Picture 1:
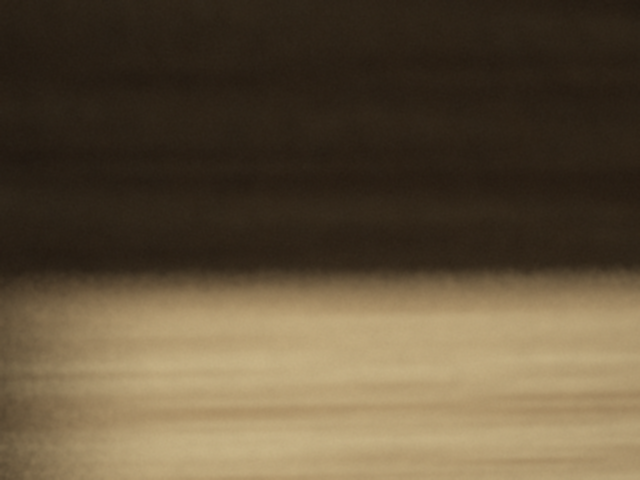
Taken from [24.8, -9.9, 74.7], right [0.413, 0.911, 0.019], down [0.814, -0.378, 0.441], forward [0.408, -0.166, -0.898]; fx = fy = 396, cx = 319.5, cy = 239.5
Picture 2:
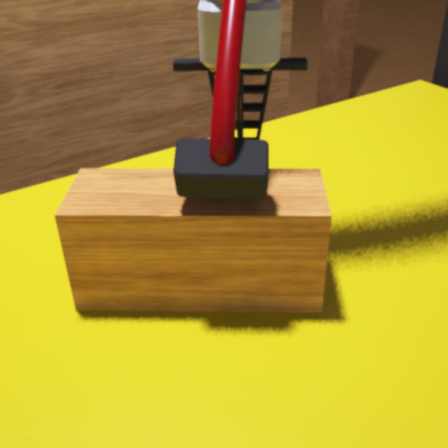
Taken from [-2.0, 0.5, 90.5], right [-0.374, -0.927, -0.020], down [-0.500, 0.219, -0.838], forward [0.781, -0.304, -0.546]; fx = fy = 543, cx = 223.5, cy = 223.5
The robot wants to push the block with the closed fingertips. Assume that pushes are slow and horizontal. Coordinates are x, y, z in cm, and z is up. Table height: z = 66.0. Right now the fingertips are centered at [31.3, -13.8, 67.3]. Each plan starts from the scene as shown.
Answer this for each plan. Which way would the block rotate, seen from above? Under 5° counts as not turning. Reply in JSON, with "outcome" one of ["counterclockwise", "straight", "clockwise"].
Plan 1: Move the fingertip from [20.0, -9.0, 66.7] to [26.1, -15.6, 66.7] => {"outcome": "counterclockwise"}
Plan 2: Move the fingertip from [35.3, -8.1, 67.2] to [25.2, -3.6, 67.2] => {"outcome": "counterclockwise"}
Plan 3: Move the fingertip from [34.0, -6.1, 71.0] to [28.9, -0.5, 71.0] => {"outcome": "counterclockwise"}
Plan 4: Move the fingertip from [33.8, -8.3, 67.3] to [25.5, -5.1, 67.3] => {"outcome": "counterclockwise"}
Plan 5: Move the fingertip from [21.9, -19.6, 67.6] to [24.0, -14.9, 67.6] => {"outcome": "straight"}
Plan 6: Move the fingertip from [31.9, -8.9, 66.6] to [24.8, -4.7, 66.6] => {"outcome": "counterclockwise"}
